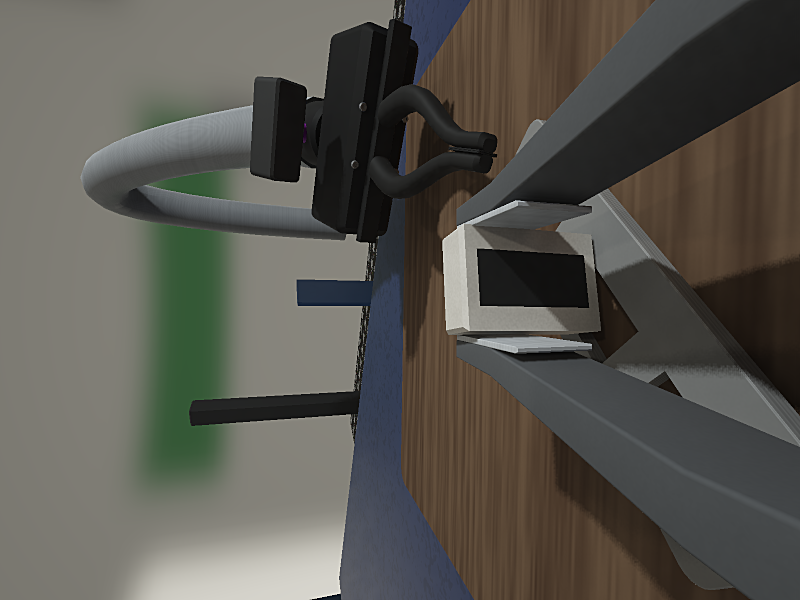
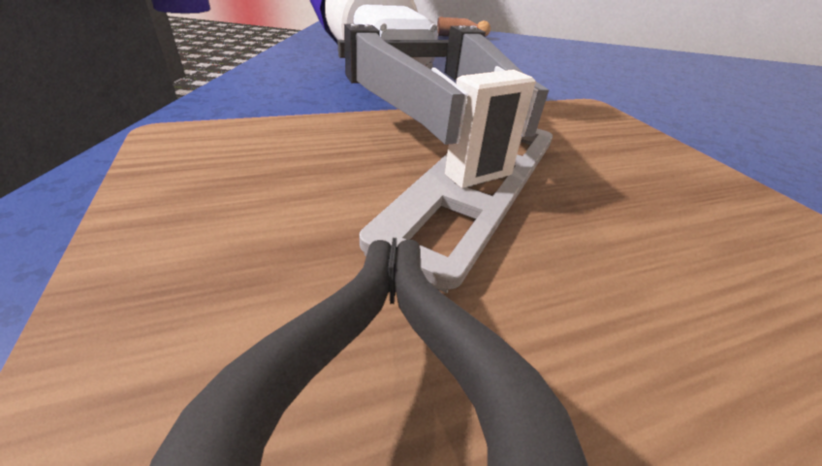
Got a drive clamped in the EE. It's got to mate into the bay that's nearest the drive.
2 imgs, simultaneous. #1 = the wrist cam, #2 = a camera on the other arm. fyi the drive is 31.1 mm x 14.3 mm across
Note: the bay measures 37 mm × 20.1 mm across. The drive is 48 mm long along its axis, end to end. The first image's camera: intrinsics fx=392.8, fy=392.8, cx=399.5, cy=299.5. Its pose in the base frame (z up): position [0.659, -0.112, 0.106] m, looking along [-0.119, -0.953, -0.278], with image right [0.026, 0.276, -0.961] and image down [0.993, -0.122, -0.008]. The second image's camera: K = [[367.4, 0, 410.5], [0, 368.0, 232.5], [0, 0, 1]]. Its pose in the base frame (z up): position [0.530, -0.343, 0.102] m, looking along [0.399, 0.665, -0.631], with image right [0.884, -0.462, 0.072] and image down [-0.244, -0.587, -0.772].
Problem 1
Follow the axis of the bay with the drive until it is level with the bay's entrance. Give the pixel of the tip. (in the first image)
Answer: (583, 286)
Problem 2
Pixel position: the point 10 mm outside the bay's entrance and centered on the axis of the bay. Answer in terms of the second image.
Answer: (490, 156)
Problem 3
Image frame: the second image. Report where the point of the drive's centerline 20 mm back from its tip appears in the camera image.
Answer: (485, 138)
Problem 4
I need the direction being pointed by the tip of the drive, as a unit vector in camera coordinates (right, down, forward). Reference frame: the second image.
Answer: [-0.05, 0.78, 0.63]
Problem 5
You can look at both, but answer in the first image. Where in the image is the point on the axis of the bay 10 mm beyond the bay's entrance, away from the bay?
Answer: (562, 303)
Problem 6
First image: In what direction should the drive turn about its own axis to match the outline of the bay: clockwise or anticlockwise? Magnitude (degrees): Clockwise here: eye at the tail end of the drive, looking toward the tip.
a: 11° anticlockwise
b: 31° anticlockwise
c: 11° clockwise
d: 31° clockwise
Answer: b
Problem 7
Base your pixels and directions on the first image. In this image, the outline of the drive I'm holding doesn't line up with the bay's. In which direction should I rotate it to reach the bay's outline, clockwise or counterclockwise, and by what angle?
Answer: Counterclockwise, 31°.
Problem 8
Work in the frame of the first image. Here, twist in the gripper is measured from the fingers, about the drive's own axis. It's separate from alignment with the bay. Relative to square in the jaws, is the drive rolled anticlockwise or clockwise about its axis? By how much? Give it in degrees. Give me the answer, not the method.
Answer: 9° anticlockwise
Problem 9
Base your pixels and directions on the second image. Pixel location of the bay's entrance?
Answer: (486, 173)
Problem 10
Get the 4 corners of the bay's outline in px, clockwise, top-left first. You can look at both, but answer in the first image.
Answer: (579, 242), (638, 331), (596, 368), (549, 282)
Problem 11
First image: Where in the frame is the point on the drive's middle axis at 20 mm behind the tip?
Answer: (531, 284)
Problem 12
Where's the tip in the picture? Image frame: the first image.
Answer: (583, 286)
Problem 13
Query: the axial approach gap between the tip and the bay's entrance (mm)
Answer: 0.4
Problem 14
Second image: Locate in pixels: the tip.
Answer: (478, 176)
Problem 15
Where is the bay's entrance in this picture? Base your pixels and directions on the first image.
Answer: (587, 303)
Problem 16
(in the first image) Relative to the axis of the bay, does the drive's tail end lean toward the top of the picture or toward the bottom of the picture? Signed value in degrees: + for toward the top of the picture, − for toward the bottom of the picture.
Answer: 1
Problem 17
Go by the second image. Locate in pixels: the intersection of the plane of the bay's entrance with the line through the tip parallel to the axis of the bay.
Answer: (478, 176)
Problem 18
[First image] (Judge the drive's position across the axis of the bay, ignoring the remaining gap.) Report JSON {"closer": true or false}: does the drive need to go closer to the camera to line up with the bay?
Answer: {"closer": true}
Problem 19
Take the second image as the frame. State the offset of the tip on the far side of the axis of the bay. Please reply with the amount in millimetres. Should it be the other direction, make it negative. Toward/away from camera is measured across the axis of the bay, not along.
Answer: -4.8
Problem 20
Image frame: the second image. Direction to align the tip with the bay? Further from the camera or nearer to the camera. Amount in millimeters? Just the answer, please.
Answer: 4.8 mm further
